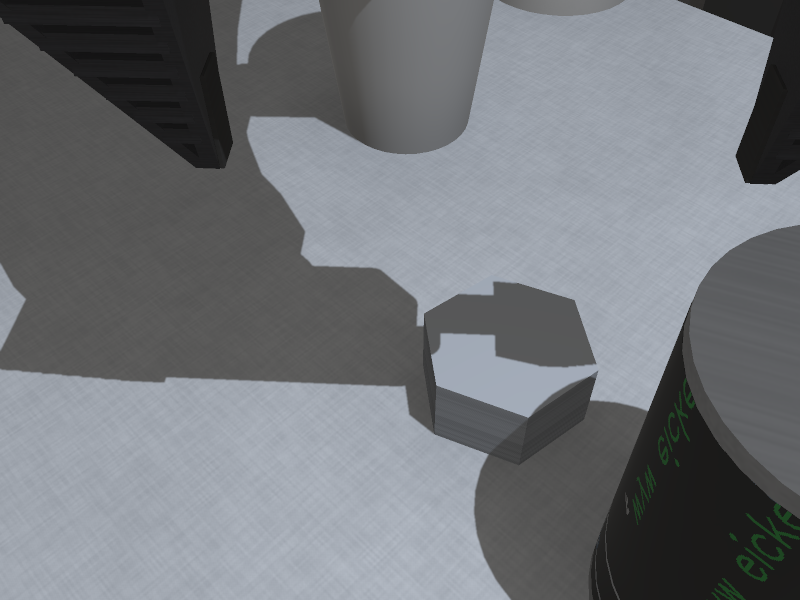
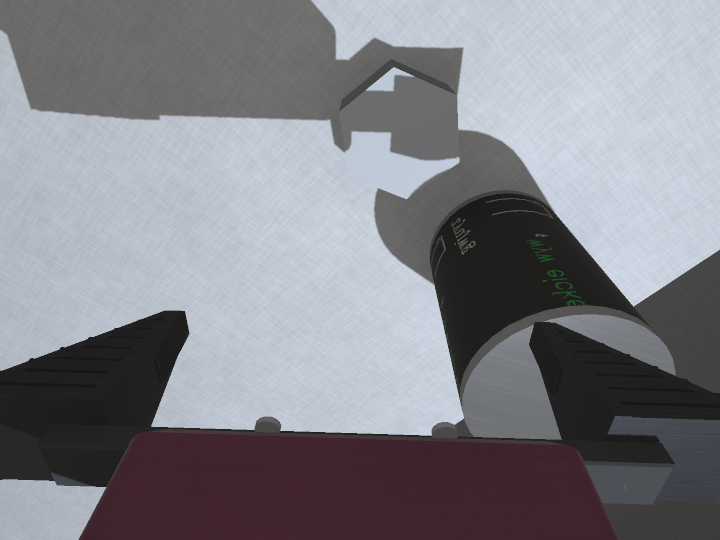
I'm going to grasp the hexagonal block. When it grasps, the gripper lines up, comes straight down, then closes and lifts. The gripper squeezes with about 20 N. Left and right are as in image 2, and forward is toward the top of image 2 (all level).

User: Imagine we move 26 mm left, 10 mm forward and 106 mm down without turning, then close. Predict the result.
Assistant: A finger hits the hexagonal block on the way in.

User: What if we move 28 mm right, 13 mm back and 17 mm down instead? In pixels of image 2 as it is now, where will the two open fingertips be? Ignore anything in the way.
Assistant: [292, 322] and [592, 331]

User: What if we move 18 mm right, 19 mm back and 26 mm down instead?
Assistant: [269, 321] and [549, 330]

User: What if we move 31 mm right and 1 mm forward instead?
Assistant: [292, 320] and [638, 330]

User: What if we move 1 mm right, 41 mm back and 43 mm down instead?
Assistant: [242, 339] and [486, 346]

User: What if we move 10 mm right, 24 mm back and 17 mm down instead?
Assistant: [243, 350] and [533, 359]

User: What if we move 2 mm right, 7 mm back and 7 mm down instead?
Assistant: [207, 327] and [528, 338]
